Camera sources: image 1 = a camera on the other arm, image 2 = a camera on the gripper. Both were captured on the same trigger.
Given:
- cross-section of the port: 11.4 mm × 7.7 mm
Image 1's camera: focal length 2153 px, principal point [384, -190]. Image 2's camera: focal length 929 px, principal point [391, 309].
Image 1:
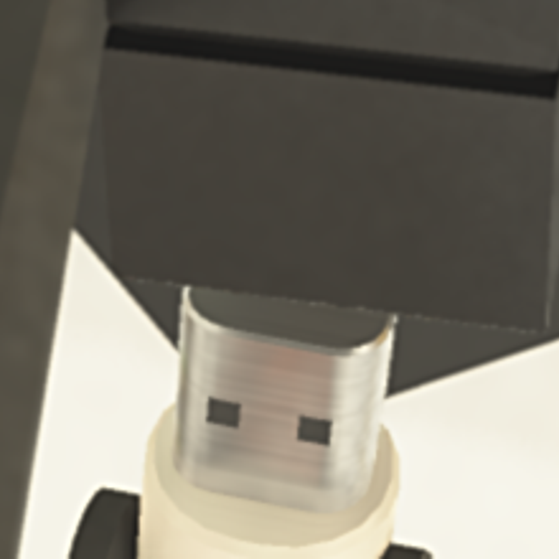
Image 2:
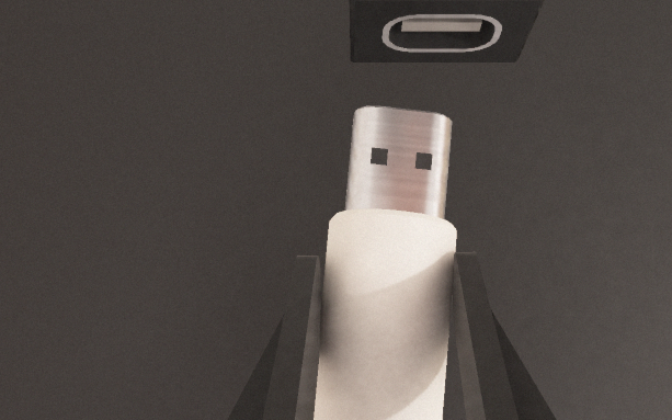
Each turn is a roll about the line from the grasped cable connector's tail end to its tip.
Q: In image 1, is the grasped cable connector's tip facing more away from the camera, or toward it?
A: toward

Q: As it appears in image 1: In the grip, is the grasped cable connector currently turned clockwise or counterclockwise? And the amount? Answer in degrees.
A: 5° counterclockwise
